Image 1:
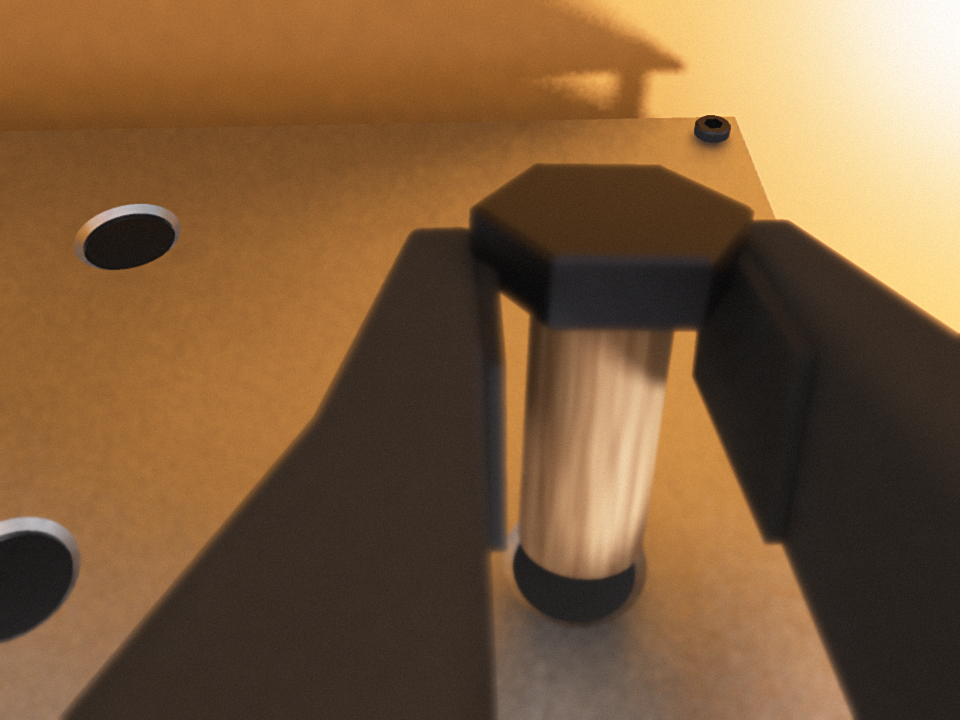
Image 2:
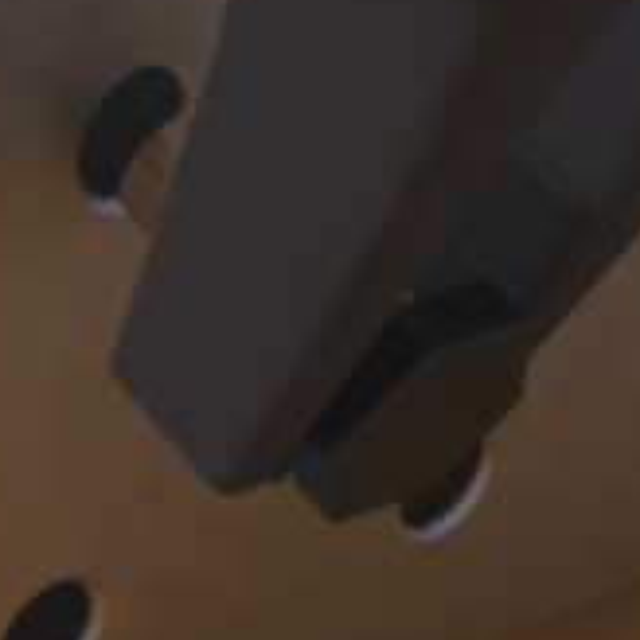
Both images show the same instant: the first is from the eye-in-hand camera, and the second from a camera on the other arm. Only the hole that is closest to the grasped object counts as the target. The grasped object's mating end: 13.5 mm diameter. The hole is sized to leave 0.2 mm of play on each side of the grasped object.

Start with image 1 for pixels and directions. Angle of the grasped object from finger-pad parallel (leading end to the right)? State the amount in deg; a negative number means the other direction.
-2
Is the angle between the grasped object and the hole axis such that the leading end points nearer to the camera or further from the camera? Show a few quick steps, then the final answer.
If it were straight, the grasped object would be seen about 33° from end-on
It's seen about 48° from end-on
Its rear end leans 48 - 33 = 15° further from the camera, so its leading end points nearer to the camera
So: Nearer
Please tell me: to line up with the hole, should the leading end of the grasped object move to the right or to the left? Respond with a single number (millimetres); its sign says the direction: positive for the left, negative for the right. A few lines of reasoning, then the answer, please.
Leading end at (580, 534), hole at (574, 561)
Gap along the axis ≈ 5.5 mm
Pushed straight in, it lands at (576, 561)
Its miss has a component of 1.9 px to the right
Scale that way ≈ 8.93 px/mm
Offset = 1.9 / 8.93 = 0.2 mm
So: +0.2
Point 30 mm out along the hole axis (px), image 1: (598, 383)
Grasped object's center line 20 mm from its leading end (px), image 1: (595, 379)
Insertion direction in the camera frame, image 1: [0.00, 0.69, 0.73]
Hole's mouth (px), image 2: (139, 138)
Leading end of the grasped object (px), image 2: (176, 161)
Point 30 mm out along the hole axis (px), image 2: (365, 268)
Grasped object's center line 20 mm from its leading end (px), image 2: (306, 296)
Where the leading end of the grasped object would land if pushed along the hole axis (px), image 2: (137, 139)
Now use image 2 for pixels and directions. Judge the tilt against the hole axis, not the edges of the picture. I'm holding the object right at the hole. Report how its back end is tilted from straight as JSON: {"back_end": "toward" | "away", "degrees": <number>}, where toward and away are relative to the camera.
{"back_end": "away", "degrees": 7}
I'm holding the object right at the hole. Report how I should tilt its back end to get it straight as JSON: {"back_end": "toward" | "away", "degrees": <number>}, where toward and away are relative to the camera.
{"back_end": "toward", "degrees": 7}
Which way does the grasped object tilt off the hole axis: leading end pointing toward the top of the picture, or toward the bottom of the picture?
Up
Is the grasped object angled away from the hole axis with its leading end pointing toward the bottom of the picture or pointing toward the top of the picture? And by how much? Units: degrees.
14 degrees up
